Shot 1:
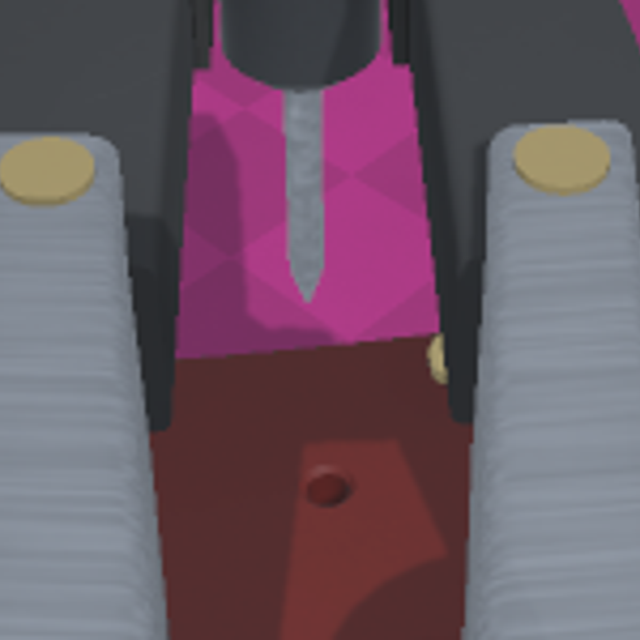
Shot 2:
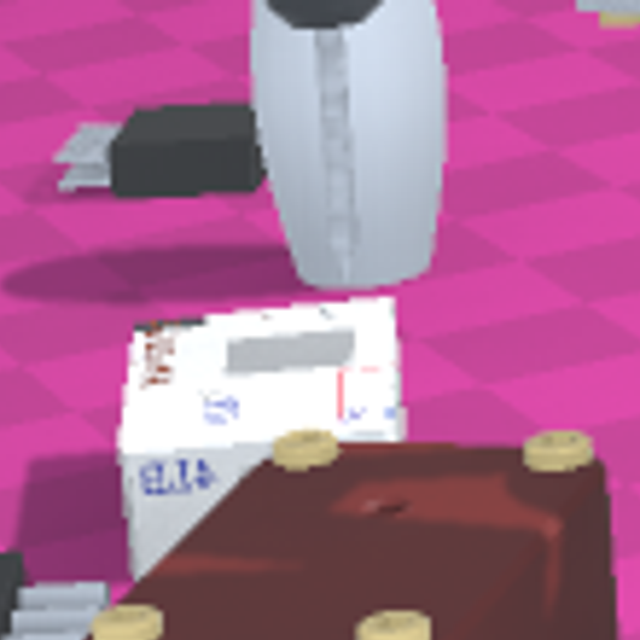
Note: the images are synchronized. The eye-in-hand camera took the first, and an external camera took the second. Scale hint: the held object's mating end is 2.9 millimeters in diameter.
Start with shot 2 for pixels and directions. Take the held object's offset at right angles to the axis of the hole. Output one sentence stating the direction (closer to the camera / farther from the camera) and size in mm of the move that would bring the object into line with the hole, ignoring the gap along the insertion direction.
Move it 1 mm closer to the camera.

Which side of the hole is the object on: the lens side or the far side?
the far side

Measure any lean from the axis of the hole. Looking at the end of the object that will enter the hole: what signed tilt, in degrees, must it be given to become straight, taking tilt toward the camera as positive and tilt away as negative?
-3°

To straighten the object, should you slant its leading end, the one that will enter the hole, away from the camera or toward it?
away

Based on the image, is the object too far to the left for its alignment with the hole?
Yes

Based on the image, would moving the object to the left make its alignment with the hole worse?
Yes
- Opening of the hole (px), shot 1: (327, 485)
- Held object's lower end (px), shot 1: (307, 301)
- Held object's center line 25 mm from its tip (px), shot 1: (301, 69)
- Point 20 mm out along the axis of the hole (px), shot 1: (311, 344)
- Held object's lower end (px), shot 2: (346, 281)
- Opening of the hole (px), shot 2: (384, 506)
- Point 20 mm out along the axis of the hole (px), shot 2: (368, 315)
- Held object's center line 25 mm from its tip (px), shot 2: (329, 29)
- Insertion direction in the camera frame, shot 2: [0.13, 0.88, 0.45]
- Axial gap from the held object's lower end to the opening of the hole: 23 mm
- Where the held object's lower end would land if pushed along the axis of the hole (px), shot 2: (366, 506)
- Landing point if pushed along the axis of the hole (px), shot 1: (326, 469)

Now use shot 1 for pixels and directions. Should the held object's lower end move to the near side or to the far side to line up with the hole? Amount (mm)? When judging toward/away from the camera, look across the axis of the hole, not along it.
Near side, 2 mm

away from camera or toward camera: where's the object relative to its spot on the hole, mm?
away from camera, 2 mm
